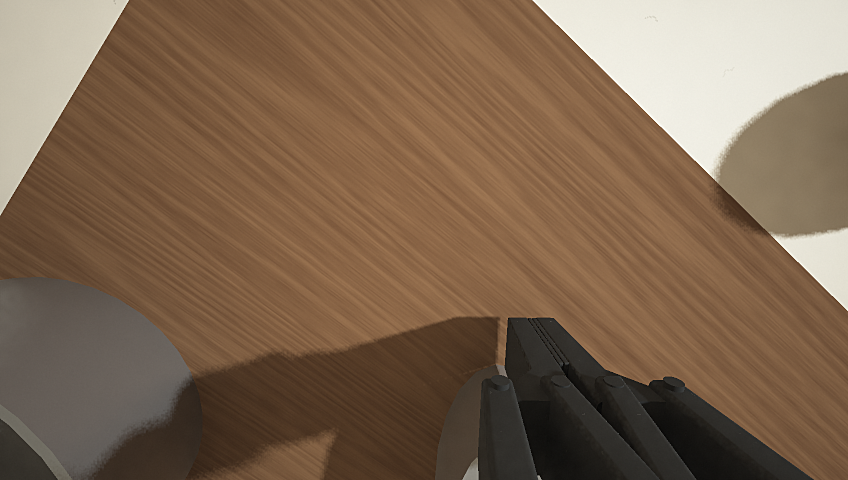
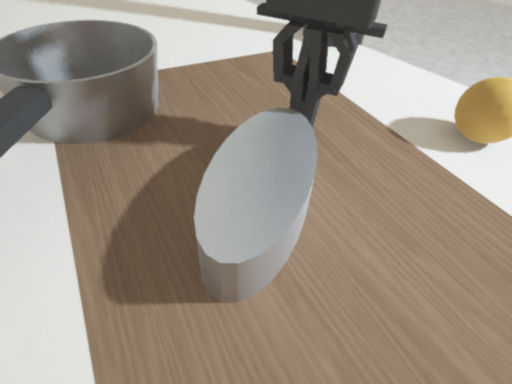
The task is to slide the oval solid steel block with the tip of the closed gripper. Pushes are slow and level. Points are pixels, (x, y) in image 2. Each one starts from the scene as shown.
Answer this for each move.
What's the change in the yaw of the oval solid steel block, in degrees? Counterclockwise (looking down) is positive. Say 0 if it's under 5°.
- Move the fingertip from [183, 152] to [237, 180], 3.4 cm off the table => 10
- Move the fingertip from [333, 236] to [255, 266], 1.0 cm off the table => -18
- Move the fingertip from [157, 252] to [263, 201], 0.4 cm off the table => 19
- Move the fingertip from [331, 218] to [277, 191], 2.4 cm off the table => 0
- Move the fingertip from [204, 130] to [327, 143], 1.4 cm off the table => -31
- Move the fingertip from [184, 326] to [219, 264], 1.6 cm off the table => 0
